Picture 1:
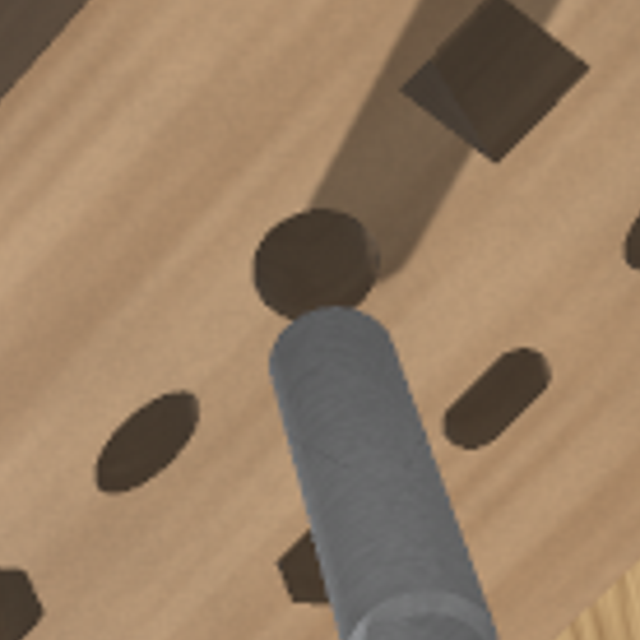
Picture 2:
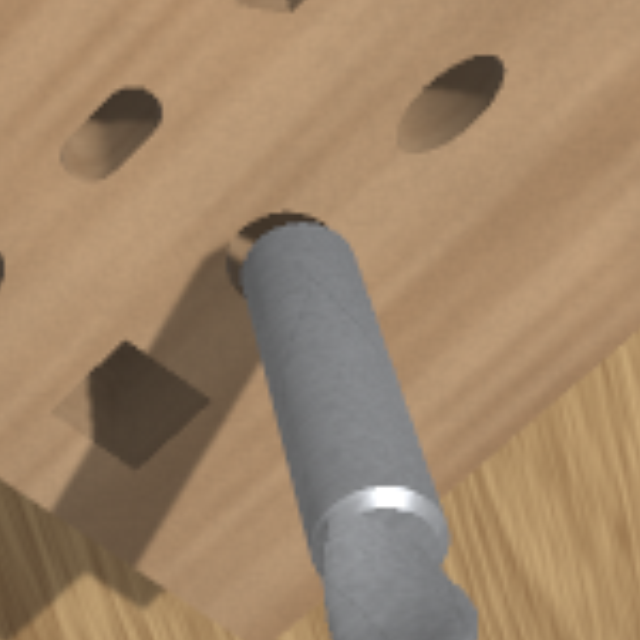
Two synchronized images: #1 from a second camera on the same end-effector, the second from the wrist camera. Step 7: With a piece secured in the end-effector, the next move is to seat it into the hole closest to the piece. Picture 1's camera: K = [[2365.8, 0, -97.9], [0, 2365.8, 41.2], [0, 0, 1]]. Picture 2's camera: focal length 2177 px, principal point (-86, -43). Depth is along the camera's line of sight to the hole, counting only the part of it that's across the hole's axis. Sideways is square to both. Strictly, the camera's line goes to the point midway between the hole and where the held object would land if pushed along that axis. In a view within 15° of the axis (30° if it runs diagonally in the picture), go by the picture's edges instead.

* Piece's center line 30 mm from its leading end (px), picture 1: (395, 565)
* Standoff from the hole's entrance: 7.7 mm

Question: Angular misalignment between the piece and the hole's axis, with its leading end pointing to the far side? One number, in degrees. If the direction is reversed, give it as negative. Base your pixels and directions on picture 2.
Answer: 1

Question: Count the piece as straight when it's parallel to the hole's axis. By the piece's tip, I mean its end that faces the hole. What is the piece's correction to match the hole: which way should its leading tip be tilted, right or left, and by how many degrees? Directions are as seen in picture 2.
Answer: Right, 2 degrees

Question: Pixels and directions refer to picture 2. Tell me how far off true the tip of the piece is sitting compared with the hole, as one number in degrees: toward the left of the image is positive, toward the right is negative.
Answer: 2°
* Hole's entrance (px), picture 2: (284, 261)
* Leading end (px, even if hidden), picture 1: (330, 354)
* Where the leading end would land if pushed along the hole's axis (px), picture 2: (287, 222)
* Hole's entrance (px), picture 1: (315, 266)
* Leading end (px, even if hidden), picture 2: (297, 266)

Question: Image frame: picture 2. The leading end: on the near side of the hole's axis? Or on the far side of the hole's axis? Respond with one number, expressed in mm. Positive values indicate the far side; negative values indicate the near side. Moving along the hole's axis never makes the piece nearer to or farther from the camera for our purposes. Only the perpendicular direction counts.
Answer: -4.4

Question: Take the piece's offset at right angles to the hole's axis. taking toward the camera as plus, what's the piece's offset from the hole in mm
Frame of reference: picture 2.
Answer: +4.4 mm
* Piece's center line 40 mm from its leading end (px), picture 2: (378, 541)
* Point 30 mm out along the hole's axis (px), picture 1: (391, 449)
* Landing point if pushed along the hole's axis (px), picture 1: (312, 311)
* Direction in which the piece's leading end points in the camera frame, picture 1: [0.00, -0.41, 0.91]

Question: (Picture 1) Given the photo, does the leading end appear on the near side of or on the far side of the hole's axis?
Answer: Far side

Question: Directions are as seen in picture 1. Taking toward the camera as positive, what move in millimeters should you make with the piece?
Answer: 4.2 mm

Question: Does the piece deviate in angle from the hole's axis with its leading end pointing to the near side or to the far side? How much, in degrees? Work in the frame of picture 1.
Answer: Near side, 1°
